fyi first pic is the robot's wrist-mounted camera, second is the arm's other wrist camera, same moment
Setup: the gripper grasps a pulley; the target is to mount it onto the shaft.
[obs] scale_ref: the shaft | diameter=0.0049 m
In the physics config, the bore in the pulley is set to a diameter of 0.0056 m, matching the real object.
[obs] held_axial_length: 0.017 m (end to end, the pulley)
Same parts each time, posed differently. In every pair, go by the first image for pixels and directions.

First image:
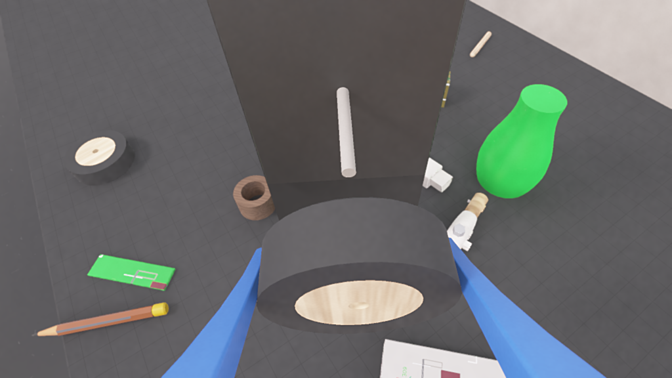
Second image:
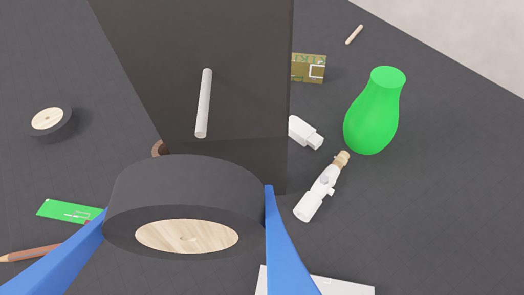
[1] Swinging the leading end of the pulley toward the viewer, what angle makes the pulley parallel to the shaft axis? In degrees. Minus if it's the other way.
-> 0
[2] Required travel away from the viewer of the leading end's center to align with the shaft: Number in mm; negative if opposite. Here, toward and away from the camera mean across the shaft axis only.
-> 0.0
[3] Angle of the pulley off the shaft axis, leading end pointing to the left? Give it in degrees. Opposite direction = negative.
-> 0
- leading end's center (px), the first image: x=354, y=248
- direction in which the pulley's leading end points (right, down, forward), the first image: [-0.05, -0.80, 0.60]
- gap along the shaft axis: 28.6 mm

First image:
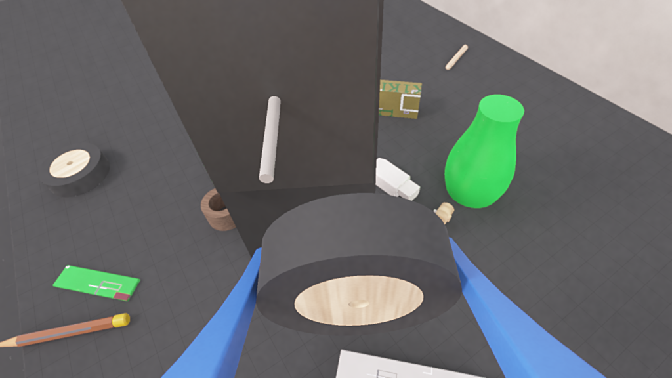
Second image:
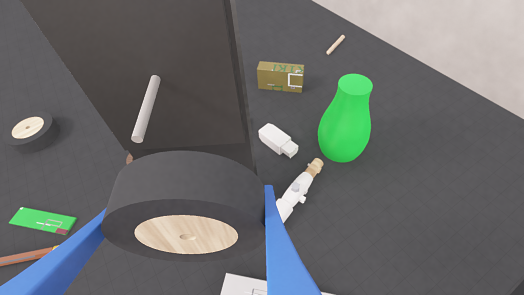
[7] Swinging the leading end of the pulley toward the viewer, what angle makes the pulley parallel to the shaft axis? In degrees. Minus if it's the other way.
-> 0
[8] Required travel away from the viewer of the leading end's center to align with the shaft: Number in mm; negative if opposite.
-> +4.0
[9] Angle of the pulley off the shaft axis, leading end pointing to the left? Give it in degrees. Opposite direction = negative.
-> 0
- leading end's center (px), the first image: x=354, y=247
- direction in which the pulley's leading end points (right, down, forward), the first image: [-0.04, -0.78, 0.63]
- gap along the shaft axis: 29.2 mm
